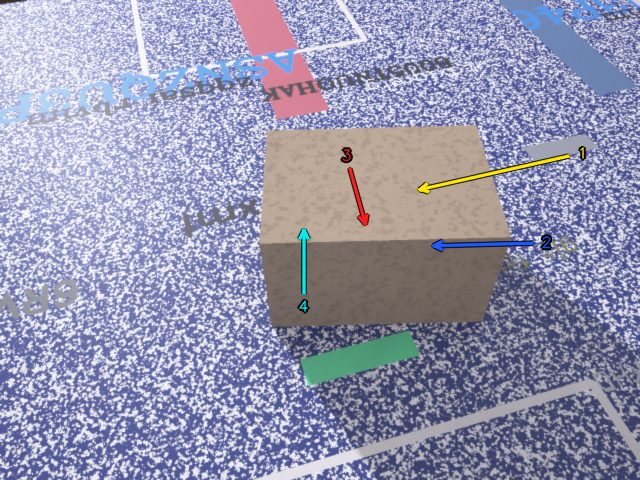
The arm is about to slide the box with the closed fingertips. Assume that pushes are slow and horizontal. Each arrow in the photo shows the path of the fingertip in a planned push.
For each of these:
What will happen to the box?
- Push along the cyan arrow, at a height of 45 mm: It slides, and turns clockwise by about 20° (seen from above).
